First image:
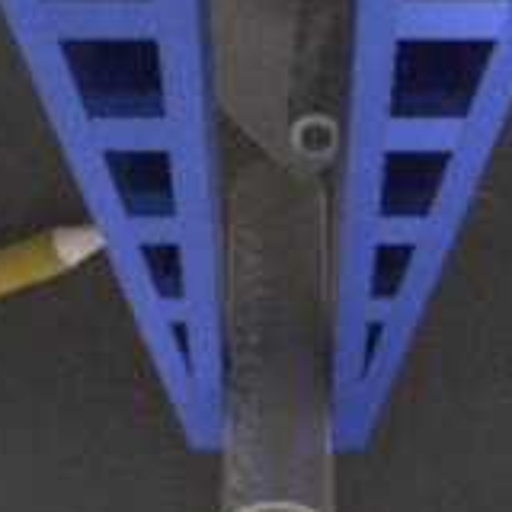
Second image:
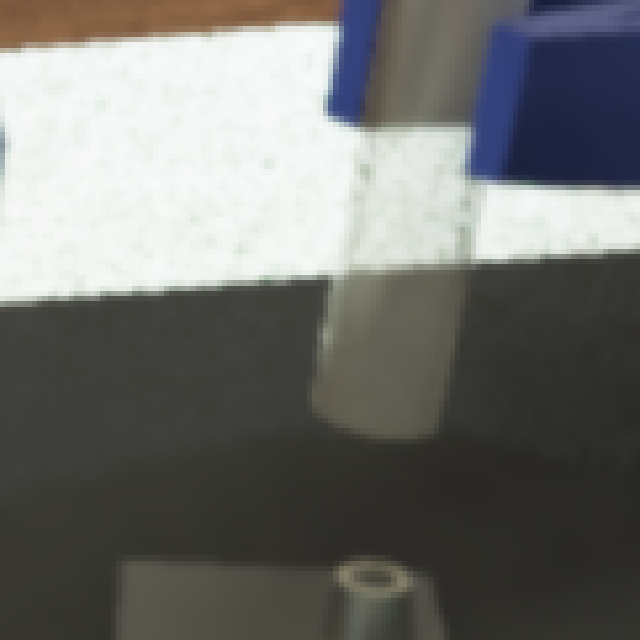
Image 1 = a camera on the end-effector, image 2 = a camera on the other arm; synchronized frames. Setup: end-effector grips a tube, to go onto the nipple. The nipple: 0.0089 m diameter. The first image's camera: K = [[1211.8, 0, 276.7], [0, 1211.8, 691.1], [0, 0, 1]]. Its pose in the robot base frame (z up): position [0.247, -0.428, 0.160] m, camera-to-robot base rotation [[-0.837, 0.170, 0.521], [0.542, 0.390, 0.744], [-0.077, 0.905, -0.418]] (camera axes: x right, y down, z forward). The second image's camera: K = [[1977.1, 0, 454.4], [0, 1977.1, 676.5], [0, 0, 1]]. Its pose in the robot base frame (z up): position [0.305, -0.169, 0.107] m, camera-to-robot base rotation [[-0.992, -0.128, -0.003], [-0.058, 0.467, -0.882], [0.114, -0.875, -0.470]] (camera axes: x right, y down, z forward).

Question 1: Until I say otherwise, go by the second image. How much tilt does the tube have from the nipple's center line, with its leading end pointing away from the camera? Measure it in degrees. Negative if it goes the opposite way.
1
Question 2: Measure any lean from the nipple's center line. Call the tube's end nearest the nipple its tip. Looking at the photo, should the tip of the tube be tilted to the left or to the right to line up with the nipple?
To the right.
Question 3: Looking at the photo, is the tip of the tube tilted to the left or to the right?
To the left.
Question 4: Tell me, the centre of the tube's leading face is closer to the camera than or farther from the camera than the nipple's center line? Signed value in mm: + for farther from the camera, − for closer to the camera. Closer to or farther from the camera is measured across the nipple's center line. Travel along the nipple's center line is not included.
5
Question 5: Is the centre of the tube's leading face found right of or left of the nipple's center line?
Left
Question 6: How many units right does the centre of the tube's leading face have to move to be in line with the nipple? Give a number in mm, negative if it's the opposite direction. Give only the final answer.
2
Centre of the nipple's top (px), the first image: [316, 137]
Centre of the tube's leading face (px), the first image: [277, 195]
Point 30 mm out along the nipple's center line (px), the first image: [301, 314]
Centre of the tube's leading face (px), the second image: [373, 415]
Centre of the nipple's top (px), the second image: [373, 578]
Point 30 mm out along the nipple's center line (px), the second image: [407, 264]
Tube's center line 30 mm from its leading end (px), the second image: [437, 89]
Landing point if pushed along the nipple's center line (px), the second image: [359, 554]
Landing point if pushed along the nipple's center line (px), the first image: [285, 116]
